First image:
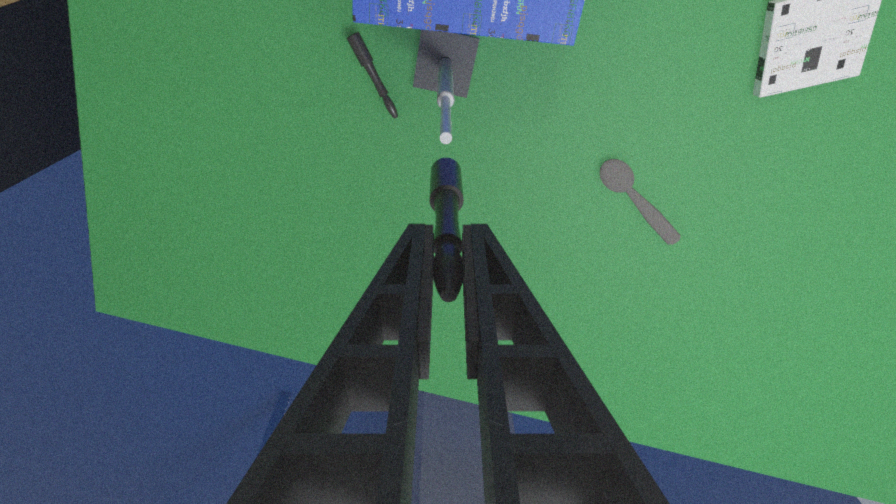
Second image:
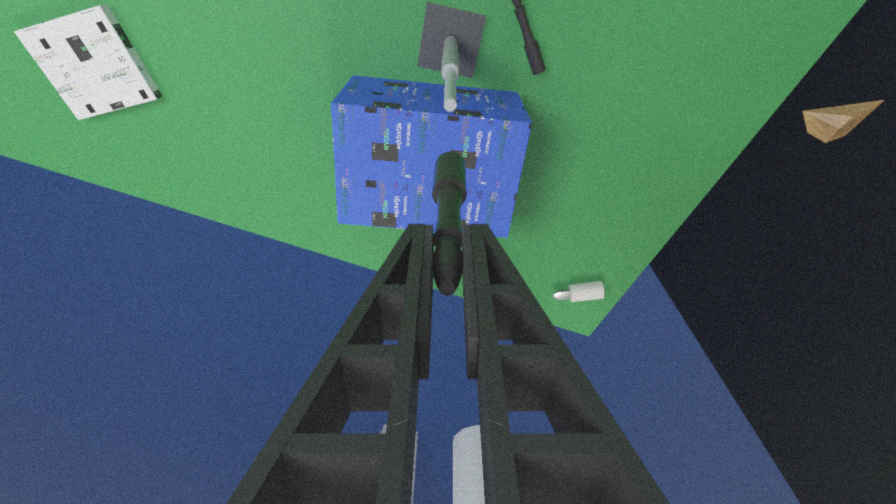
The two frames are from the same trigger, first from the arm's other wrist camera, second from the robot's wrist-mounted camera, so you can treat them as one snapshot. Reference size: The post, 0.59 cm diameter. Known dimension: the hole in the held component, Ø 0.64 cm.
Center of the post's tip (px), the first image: [445, 138]
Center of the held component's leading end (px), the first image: [445, 171]
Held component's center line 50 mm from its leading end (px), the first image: [447, 245]
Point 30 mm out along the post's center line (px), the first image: [446, 162]
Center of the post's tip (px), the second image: [450, 105]
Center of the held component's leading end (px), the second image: [450, 165]
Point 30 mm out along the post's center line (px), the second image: [450, 126]
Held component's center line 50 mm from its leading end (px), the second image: [448, 238]
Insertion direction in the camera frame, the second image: [0.01, -0.57, 0.82]
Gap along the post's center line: 54 mm
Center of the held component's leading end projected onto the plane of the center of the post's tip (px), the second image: [450, 119]
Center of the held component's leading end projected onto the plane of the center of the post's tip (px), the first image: [445, 124]
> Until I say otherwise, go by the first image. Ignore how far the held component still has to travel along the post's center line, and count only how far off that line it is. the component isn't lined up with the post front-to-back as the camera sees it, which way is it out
forward, toward the camera
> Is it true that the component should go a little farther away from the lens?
Yes
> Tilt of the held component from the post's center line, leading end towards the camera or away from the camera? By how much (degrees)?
0°
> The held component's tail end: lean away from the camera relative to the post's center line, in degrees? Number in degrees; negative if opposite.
0
